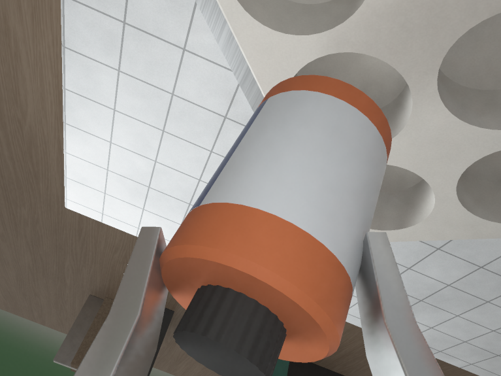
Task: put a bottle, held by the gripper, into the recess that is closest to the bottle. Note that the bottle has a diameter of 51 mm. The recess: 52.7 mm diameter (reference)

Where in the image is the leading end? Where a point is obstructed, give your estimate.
(323, 129)
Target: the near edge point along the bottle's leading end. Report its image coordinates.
(329, 78)
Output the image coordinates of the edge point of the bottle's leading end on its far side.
(318, 170)
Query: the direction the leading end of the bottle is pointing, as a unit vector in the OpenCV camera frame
[0.39, -0.65, 0.66]
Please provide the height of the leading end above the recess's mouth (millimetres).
23
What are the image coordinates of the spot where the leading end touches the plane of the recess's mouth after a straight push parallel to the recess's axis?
(329, 93)
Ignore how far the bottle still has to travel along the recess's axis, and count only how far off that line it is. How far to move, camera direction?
6 mm away from the camera.
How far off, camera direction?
6 mm too close to the camera.
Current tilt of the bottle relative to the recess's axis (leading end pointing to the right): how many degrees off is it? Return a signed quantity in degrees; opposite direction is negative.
9
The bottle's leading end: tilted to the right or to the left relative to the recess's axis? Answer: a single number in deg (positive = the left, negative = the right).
-9
